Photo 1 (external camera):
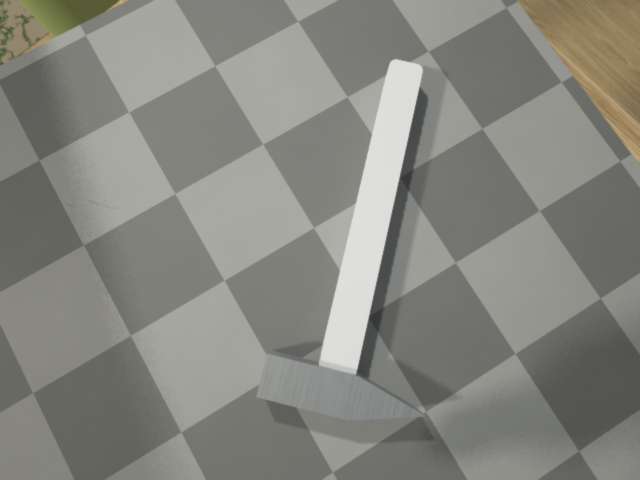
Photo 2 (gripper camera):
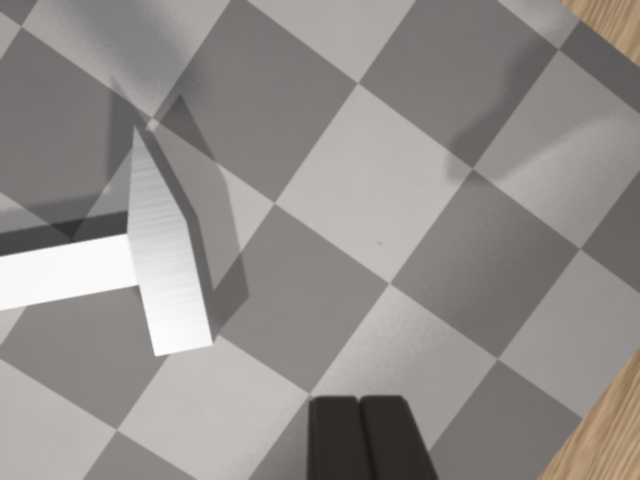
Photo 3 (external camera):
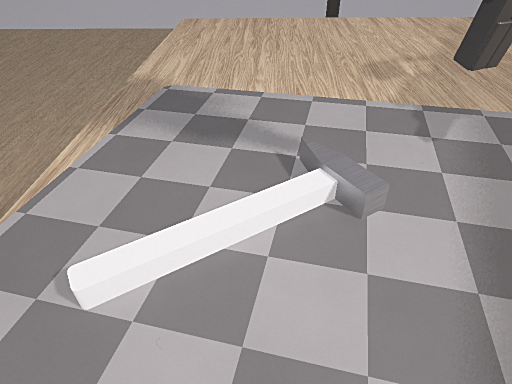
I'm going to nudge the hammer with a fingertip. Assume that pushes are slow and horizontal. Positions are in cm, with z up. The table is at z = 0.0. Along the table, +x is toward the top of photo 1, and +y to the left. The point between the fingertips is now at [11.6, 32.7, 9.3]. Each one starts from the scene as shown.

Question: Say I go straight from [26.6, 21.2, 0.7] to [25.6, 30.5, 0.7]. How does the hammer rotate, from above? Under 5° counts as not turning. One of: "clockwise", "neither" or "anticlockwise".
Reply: anticlockwise

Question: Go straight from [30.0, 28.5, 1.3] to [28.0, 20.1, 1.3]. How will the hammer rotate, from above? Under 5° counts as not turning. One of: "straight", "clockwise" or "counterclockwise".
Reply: clockwise

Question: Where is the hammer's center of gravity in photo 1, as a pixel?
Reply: [332, 364]

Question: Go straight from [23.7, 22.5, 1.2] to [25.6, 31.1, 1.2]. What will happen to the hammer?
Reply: It slides, and turns counterclockwise by about 45° (seen from above).

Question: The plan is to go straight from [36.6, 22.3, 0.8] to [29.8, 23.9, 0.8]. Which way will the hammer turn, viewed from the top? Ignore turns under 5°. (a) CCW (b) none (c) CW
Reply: b

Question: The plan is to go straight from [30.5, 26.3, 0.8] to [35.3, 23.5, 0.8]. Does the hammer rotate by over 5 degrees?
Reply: No

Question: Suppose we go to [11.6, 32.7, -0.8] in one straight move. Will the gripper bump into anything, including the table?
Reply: Yes.

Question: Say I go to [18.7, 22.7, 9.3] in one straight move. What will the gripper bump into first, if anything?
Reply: Nothing

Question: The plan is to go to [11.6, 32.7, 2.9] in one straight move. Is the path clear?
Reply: Yes.
